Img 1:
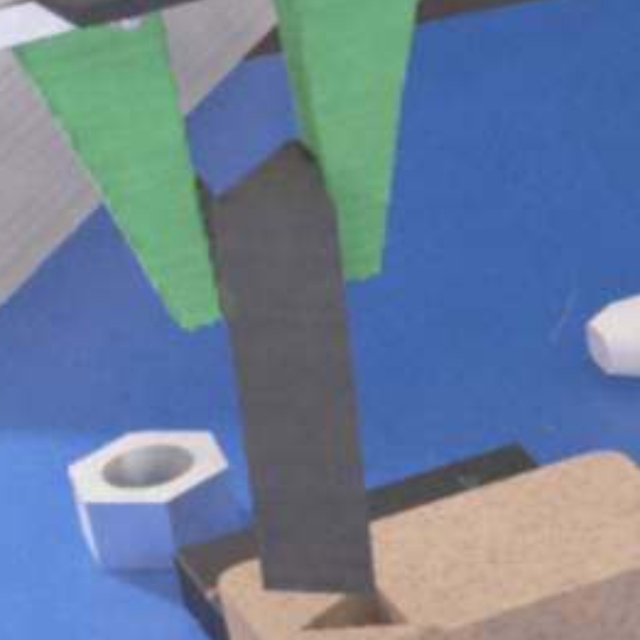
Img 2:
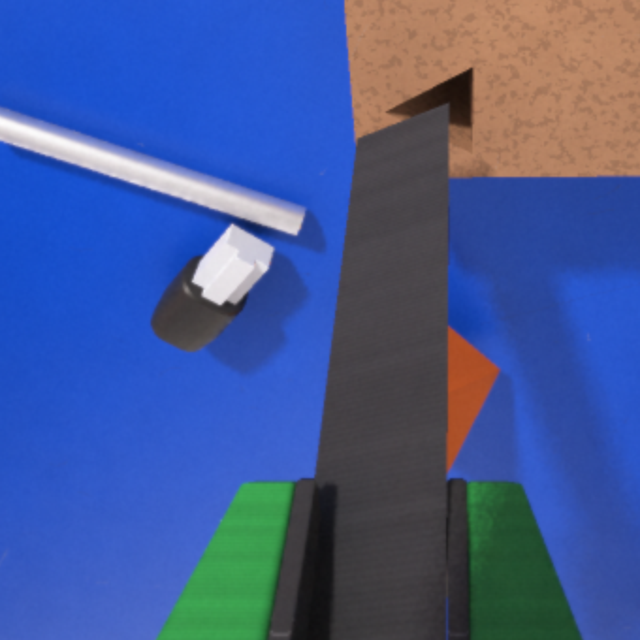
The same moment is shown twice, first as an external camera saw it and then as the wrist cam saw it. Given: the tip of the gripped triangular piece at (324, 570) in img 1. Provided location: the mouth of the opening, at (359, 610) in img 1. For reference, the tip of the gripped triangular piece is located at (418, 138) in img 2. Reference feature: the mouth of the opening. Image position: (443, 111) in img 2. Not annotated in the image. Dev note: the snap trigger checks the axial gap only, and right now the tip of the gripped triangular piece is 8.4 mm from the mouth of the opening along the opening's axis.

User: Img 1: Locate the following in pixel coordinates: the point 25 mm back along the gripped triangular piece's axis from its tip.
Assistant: (310, 447)
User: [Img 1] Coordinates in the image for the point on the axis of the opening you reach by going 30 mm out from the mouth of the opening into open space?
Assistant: (325, 437)
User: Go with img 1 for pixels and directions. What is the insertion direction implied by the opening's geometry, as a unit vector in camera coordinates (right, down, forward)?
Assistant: [0.09, 0.83, 0.56]
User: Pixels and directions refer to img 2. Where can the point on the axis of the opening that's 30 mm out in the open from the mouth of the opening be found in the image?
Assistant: (442, 228)
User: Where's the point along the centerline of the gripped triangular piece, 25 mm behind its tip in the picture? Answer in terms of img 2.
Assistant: (412, 278)
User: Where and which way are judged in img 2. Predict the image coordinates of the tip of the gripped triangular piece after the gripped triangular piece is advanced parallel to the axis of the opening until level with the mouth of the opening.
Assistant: (420, 111)
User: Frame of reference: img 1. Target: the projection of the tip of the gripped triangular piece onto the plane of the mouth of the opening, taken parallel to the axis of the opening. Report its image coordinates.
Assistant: (334, 618)
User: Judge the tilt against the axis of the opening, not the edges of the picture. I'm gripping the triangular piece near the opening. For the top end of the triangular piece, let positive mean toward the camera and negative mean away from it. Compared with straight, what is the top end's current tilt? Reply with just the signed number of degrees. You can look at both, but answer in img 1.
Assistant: 15.2
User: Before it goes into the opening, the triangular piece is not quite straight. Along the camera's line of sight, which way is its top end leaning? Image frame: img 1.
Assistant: Toward the camera
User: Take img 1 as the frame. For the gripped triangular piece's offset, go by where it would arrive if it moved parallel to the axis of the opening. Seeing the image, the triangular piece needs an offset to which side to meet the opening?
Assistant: The right
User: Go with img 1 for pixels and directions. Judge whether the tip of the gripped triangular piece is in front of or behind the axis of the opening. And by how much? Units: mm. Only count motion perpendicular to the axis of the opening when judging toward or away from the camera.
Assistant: 0.9 mm in front
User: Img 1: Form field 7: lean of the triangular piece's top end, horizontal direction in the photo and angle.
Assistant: Right, 3.5°
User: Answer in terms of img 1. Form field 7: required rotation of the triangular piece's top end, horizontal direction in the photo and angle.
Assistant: Left, 3.5°
